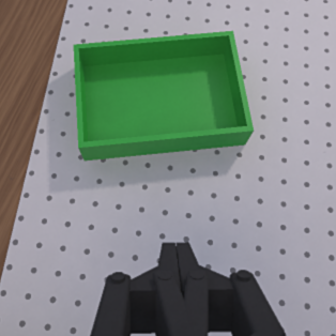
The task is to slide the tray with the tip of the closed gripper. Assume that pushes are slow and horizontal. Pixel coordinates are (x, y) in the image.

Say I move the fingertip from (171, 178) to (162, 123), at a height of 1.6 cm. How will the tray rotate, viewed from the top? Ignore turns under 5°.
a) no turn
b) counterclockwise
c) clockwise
a
